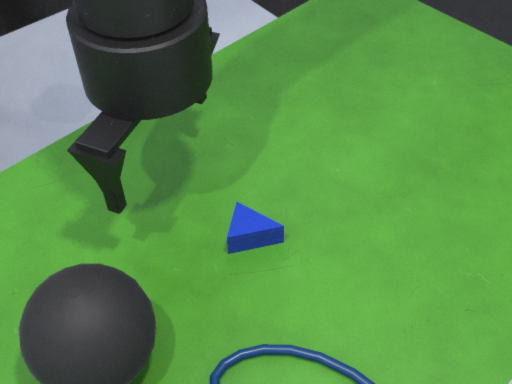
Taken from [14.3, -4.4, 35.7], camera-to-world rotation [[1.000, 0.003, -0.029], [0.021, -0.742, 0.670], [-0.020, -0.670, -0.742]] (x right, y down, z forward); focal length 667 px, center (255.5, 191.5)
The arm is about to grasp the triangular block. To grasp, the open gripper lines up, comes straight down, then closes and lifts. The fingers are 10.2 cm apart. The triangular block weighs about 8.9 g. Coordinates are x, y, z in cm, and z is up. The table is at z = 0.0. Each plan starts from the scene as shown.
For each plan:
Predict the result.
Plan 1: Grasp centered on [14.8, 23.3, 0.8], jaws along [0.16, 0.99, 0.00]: It's held firmly, and lifts cleanly.
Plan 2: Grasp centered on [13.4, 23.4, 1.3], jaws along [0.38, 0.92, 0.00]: It's held firmly, and lifts cleanly.
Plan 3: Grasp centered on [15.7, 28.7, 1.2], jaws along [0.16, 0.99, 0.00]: A finger hits the triangular block on the way in.
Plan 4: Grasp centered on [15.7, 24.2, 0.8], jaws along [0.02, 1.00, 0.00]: The fingers miss it, and close on air.
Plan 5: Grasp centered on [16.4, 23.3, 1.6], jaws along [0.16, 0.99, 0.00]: The fingers miss it, and close on air.
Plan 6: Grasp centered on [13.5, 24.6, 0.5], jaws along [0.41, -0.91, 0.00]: It's held firmly, and lifts cleanly.
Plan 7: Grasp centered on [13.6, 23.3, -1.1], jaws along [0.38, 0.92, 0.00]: A finger hits the table on the way in.
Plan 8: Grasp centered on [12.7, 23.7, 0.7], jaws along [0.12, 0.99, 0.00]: It's held firmly, and lifts cleanly.
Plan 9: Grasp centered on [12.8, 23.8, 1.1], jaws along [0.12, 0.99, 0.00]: It's held firmly, and lifts cleanly.
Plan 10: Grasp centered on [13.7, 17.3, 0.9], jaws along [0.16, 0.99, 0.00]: A finger hits the triangular block on the way in.
